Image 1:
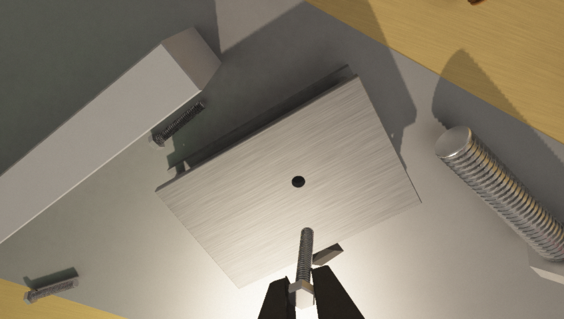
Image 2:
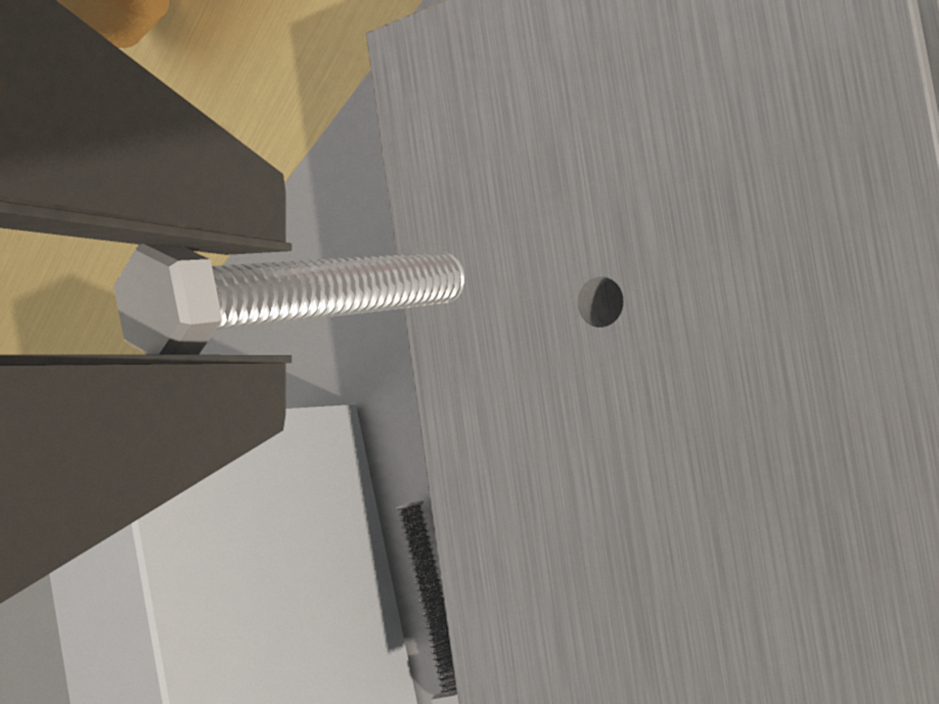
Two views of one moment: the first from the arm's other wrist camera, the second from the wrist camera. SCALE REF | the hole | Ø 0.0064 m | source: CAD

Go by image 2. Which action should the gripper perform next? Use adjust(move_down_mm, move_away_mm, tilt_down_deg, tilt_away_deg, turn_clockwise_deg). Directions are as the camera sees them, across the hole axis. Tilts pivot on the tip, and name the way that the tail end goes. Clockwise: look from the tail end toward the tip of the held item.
adjust(0.9, 1.6, -7, -4, 0)
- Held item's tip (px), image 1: (307, 232)
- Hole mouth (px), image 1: (298, 181)
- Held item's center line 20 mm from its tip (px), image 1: (304, 267)
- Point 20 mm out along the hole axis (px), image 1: (301, 204)
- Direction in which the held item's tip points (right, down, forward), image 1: [0.12, -0.39, 0.92]
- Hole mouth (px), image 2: (600, 302)
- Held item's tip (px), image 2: (445, 277)
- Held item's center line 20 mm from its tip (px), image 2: (292, 291)
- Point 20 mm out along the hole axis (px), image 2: (520, 294)
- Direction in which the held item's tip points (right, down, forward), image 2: [0.61, -0.11, 0.79]
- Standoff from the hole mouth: 37 mm
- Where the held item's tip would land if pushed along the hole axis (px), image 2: (612, 295)
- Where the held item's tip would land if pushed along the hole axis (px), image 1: (301, 184)
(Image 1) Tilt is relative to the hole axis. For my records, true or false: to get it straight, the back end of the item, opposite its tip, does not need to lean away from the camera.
False
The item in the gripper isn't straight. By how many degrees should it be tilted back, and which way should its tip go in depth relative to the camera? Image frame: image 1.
3°, tip toward the camera
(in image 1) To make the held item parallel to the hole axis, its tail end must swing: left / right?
Right
